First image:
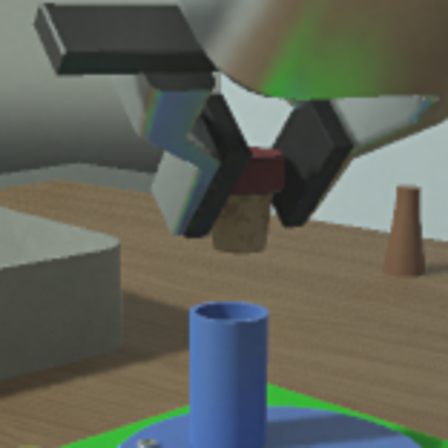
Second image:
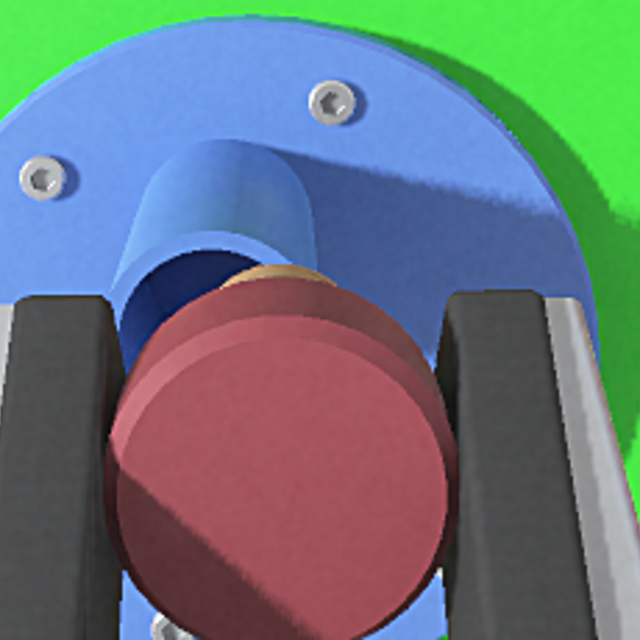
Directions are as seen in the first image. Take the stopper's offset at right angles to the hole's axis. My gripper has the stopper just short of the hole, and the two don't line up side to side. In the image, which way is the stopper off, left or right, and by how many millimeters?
Right, 2 mm
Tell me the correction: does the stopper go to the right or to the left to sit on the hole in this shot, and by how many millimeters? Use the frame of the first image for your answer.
To the left, 2 millimeters
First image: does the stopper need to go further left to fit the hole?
yes
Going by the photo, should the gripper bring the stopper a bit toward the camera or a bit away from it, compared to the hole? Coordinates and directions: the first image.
A bit toward the camera, 7 mm.
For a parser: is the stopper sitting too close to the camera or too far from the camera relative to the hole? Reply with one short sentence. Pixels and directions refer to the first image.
It is too far from the camera.
